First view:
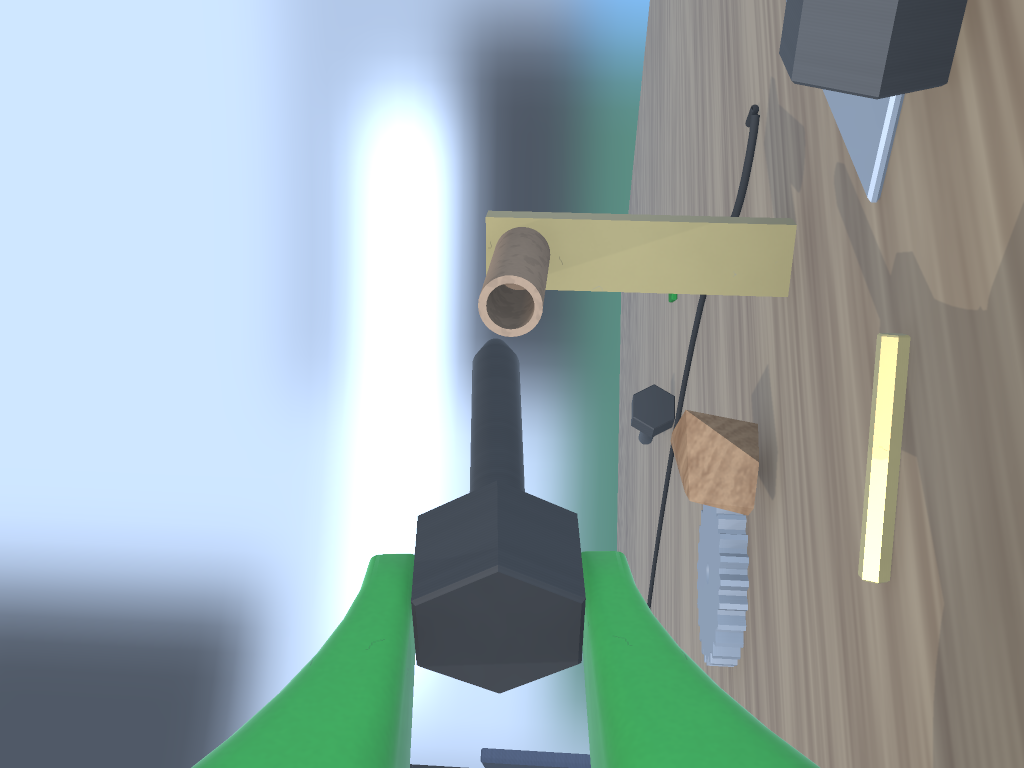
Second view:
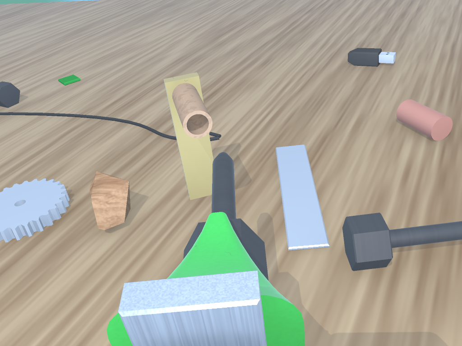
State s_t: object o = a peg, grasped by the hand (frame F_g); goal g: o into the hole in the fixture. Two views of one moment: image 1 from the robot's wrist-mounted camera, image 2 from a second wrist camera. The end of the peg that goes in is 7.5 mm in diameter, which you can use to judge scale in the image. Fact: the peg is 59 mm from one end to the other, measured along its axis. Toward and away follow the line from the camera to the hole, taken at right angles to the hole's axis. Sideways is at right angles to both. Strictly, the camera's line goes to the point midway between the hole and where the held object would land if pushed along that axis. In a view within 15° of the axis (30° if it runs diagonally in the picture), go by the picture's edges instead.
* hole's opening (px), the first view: (510, 306)
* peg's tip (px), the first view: (495, 348)
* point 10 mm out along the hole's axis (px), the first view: (506, 324)
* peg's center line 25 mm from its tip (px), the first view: (496, 447)
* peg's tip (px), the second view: (223, 156)
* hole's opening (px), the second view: (197, 124)
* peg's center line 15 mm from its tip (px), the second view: (223, 182)
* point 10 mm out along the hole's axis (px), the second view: (202, 134)
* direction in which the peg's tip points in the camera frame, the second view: [-0.02, -0.60, 0.80]
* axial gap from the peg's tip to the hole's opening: 31.7 mm
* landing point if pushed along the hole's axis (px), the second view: (206, 122)
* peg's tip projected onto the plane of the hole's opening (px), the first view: (510, 287)
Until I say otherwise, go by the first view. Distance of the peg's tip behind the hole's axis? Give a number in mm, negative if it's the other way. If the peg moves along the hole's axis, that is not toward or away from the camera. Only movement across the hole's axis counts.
-3.7
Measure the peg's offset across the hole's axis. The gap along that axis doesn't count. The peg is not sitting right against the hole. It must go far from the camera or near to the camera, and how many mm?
Far from the camera, by 3.7 mm.
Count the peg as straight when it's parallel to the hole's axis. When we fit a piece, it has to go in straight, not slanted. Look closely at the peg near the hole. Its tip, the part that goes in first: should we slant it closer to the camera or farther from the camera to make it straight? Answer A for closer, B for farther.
B
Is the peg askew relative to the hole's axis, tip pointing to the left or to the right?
left
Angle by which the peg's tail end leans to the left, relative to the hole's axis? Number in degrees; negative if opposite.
-8
